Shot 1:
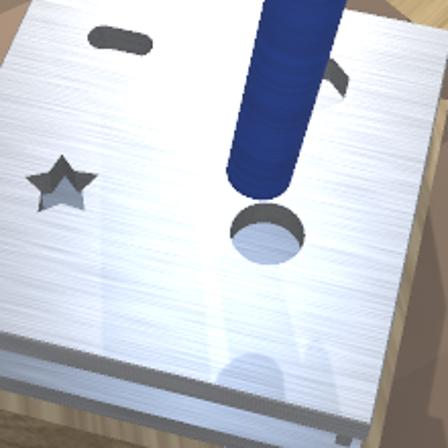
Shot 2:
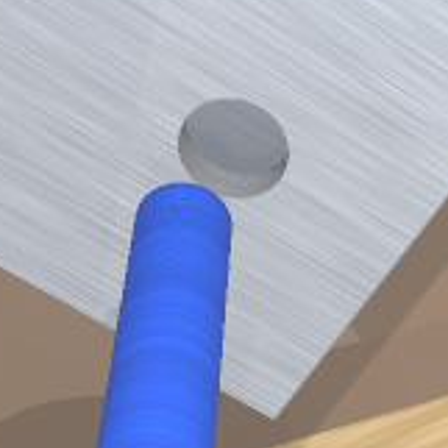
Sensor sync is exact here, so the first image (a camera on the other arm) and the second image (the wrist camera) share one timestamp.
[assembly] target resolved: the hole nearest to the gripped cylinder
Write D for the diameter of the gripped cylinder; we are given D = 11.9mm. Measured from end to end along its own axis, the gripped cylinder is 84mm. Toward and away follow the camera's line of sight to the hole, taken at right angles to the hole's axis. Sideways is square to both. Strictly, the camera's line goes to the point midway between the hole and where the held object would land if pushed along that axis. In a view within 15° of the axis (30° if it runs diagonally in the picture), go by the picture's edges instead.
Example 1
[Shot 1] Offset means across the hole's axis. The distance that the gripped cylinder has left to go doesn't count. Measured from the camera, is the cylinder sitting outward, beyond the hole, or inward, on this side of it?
Inward
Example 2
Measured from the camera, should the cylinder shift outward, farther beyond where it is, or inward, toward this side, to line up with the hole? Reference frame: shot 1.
Outward
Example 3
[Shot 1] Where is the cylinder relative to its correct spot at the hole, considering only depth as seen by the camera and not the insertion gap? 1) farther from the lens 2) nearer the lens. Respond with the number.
2
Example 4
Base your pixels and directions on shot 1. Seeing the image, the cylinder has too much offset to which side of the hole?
The left
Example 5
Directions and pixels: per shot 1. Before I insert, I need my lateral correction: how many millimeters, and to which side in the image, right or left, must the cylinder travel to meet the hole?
2.9 mm, right
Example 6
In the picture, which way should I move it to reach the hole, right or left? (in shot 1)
right
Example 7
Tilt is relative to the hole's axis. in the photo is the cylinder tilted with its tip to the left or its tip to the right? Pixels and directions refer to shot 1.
left
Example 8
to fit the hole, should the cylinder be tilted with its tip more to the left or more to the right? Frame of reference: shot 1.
right
